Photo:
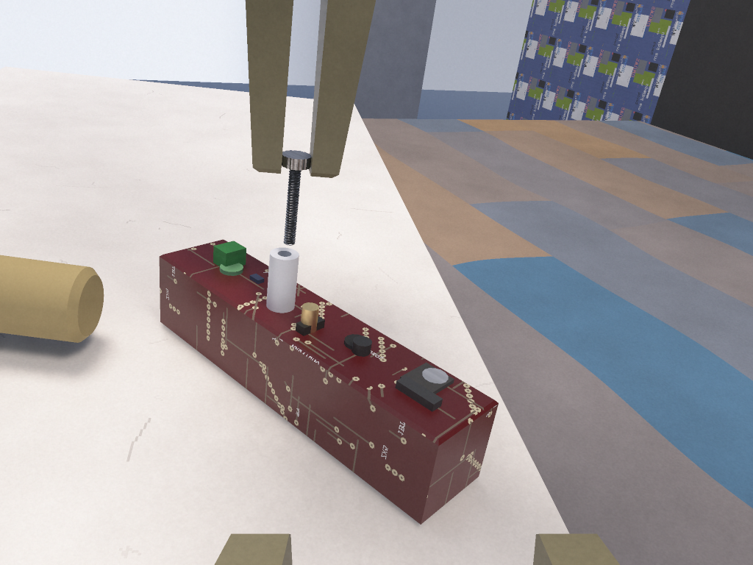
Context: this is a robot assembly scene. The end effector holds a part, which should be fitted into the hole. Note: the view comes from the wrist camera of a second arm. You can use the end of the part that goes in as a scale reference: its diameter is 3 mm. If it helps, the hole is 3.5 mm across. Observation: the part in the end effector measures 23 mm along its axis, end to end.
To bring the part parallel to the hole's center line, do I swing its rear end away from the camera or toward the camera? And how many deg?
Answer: 0.0 deg
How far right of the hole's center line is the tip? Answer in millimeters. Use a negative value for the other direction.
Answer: 1.0
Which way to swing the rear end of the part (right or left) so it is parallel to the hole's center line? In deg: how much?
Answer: 0.0 deg
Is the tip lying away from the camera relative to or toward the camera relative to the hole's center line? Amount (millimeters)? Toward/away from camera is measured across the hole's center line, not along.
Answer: away, 0.1 mm
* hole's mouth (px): (284, 253)
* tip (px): (289, 243)
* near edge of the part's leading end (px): (289, 245)
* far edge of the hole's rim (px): (284, 250)
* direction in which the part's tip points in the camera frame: [-0.13, 0.88, 0.45]
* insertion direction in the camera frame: [-0.13, 0.88, 0.45]
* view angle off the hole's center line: 64.9 deg
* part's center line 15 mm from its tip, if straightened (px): (293, 186)
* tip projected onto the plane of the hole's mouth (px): (288, 253)
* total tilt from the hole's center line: 0.0 deg
